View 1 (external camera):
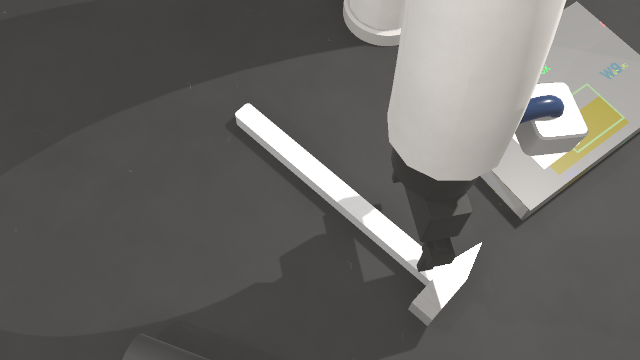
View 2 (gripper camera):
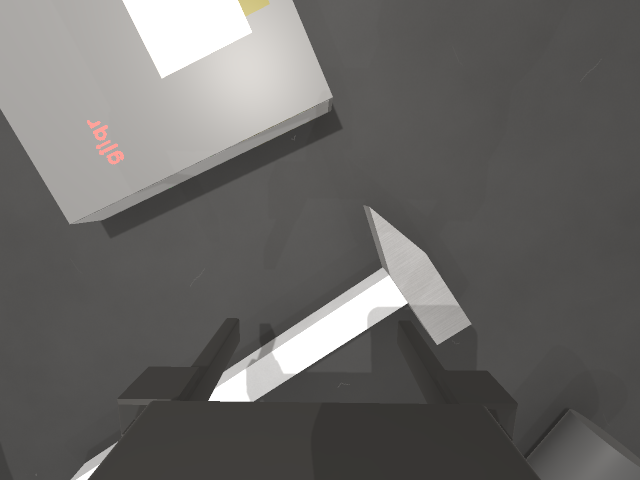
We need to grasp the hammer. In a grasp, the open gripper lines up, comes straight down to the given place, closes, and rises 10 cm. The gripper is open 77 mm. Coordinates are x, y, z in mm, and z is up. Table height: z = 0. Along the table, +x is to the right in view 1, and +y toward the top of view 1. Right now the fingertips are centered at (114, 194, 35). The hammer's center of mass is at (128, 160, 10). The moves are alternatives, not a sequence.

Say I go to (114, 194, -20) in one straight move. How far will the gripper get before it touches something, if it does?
About 21 mm

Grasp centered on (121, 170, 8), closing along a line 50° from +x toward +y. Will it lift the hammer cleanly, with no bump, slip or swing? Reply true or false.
true

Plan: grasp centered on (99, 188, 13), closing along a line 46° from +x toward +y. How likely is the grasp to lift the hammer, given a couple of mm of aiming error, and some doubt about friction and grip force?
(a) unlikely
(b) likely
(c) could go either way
c

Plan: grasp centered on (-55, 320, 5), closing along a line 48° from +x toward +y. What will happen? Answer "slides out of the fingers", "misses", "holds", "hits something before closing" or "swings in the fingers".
misses

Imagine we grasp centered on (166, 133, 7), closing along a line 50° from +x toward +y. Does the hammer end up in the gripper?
No.

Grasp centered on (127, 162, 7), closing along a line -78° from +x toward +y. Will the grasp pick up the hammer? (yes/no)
no

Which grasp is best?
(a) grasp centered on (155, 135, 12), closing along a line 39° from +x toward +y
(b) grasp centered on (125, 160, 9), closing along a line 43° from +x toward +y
(b)

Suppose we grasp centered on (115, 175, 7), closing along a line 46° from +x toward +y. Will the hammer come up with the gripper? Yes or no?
Yes

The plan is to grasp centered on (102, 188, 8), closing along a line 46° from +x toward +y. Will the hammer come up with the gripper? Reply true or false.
true

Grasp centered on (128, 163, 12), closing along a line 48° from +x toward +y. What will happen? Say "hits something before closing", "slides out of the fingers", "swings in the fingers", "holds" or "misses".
holds

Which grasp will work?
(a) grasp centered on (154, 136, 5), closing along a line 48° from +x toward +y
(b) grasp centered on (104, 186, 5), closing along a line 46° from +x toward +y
(b)
